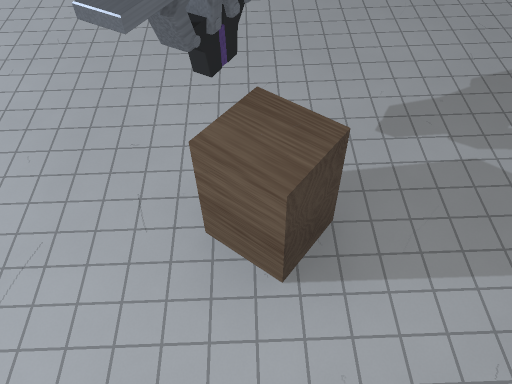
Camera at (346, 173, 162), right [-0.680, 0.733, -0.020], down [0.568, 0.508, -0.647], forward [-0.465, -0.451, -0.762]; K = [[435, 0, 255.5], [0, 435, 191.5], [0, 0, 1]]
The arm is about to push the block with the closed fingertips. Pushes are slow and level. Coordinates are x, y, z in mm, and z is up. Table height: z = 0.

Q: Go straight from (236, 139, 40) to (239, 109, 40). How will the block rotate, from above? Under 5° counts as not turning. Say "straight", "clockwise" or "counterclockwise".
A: counterclockwise
